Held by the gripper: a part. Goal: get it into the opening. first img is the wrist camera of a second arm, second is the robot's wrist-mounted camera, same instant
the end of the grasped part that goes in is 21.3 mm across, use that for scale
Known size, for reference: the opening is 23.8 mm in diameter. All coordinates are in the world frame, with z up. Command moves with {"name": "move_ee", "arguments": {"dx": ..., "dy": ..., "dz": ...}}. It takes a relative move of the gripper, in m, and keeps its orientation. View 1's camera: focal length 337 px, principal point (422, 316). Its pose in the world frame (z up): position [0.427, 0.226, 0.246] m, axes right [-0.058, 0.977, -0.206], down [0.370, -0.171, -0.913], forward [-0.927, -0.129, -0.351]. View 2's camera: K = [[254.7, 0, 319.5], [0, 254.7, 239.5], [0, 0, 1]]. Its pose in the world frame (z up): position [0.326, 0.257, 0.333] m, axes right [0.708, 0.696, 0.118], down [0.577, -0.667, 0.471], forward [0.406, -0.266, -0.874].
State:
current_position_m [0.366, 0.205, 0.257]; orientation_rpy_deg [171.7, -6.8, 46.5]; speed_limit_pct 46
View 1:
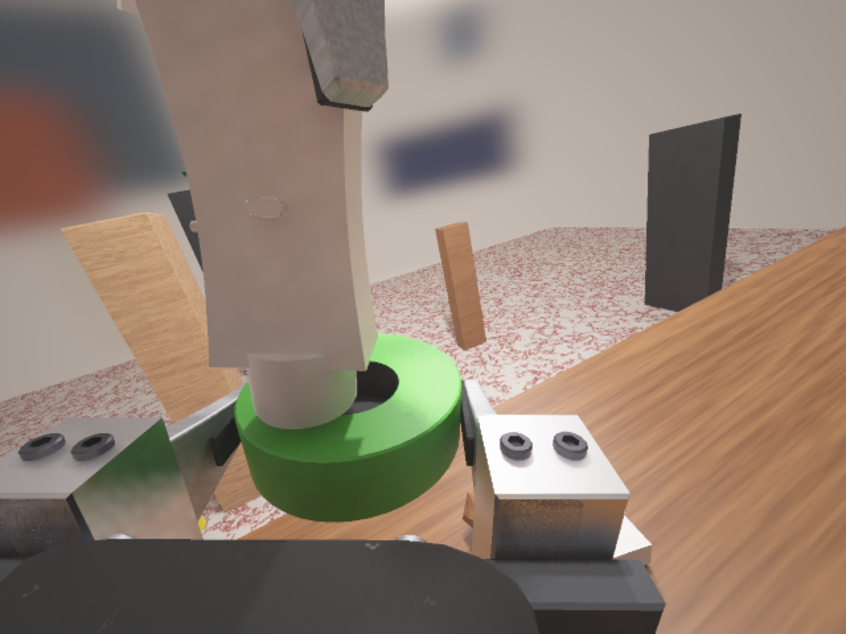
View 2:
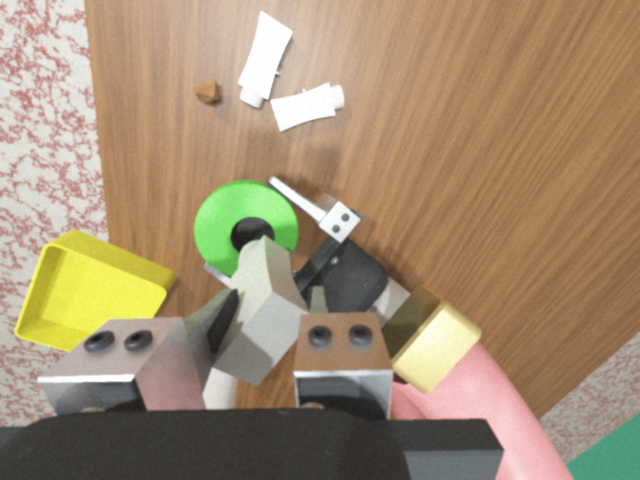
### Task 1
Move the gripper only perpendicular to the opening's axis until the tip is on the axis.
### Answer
{"name": "move_ee", "arguments": {"dx": -0.010, "dy": 0.007, "dz": -0.001}}
